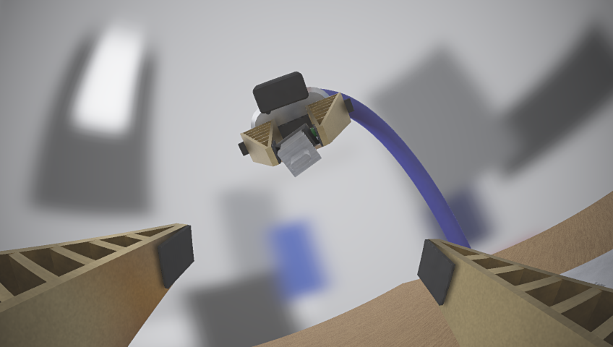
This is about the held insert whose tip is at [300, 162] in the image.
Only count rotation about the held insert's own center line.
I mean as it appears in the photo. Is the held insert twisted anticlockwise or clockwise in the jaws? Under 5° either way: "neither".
Anticlockwise
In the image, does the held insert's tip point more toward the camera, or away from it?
Toward
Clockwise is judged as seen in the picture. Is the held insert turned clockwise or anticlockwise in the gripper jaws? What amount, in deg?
Anticlockwise, 14°
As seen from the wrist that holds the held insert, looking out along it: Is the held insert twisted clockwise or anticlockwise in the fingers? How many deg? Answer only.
Clockwise, 14°
